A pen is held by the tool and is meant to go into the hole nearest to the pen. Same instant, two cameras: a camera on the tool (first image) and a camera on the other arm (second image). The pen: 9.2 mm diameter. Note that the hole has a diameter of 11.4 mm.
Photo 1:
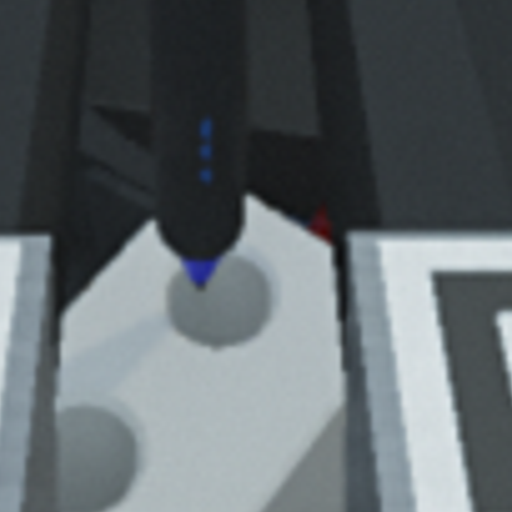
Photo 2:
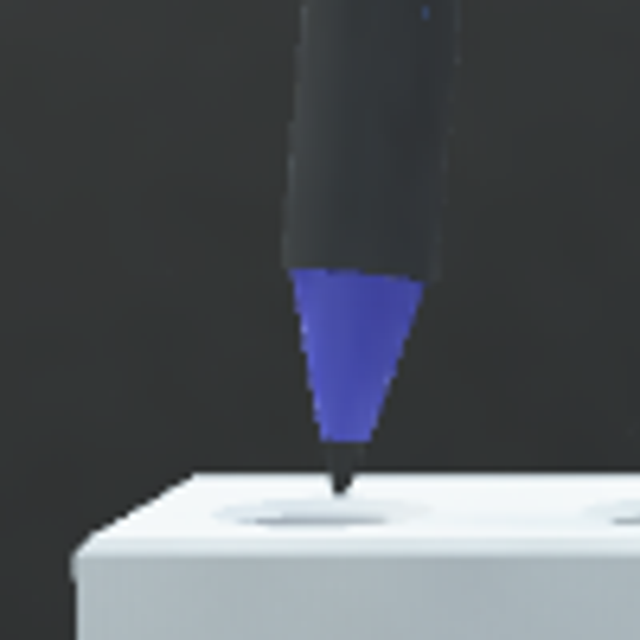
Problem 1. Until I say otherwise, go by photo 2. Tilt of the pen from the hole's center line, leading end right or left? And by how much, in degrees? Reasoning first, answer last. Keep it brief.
Leading end at x=339, y=495
20 mm back along its center line: x=368, y=158
If it were straight, that would be at x=330, y=154
The difference has a component of 39.0 px right
At about 17.22 px/mm, that's 39.0 / 17.22 = 2.3 mm
Its back end leans asin(2.3 / 20) = 7° that way, so its leading end points left
So: left, 7°

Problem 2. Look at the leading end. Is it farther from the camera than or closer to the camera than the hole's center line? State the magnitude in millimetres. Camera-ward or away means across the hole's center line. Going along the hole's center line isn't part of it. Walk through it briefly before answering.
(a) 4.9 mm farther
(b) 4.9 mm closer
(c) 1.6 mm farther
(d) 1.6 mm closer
Photo 2: leading end at x=339, y=495, hole at x=322, y=511
Photo 1: leading end at x=200, y=286, hole at x=218, y=292
Let g be the gap along the axis, d the offset away from photo 2's camera, and s the offset to the right in photo 2
s ≈ 1.0 mm
In photo 2 it looks 1.0 mm out along the axis: 0.99 g + 0.14 d = 1.0
In photo 1 it looks -1.9 mm across the axis (right is positive): 0.86 d - 0.5 s = -1.9
Solving: g = 1.2 mm, d = -1.6 mm
So: d

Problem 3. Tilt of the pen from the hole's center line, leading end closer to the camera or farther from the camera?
closer

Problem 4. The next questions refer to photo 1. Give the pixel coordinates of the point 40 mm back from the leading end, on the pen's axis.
x=199, y=57

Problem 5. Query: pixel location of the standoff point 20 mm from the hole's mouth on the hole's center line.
x=214, y=161

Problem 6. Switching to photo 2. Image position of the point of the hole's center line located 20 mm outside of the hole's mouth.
x=313, y=175

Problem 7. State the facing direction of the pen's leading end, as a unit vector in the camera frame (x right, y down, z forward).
[-0.10, 0.99, 0.07]

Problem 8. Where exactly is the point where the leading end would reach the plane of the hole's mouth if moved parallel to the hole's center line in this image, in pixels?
x=340, y=514

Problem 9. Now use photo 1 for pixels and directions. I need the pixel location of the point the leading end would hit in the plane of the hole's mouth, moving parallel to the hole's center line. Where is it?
x=200, y=293

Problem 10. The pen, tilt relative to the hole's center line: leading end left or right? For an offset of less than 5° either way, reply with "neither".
neither
